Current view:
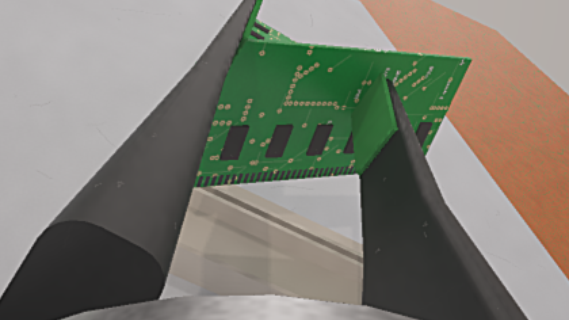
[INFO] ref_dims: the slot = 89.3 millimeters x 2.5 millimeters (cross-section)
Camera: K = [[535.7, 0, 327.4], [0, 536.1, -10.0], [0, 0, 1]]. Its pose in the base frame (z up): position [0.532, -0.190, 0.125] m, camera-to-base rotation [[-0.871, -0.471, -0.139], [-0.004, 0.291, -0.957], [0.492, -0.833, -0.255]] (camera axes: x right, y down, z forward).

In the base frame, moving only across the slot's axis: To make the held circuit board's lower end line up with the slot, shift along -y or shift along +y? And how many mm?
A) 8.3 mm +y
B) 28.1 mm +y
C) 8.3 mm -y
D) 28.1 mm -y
A
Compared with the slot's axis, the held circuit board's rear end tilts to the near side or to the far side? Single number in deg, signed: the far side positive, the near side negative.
-4.2
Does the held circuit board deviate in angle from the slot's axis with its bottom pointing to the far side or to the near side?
Far side
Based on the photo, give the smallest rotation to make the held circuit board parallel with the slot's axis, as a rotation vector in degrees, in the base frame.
[1, -10, 0]
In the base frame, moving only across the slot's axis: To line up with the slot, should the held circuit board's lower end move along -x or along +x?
+x
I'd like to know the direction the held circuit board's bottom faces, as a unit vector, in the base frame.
[-0.17, -0.02, -0.99]
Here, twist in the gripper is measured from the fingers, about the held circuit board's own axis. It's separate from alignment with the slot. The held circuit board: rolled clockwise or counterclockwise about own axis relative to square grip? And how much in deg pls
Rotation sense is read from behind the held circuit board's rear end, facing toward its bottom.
30.3° counterclockwise
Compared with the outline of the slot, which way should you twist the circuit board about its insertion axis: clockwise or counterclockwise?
Twist it clockwise.
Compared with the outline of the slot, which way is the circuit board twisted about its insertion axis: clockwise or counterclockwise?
It's twisted counterclockwise.
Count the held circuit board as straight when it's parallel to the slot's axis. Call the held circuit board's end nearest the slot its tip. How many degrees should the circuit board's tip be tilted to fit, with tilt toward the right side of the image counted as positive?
-8.9°
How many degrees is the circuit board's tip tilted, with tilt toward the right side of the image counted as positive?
8.9°
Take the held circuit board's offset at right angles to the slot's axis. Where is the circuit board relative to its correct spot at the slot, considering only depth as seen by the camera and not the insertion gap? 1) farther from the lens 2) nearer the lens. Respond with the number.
1
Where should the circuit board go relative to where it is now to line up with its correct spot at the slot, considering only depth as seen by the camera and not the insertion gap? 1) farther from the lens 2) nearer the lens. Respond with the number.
2
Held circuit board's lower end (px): [316, 176]
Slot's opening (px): [287, 225]
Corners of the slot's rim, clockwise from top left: [161, 163], [406, 278], [407, 284], [158, 168]
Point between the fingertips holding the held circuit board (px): [308, 57]
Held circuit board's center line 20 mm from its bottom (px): [338, 124]
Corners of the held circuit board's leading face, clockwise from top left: [188, 184], [412, 166], [414, 170], [189, 188]
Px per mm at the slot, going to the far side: 2.1
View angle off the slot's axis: 53.1°
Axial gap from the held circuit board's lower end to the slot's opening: 14.7 mm
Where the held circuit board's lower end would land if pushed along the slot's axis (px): [294, 210]
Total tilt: 9.8°
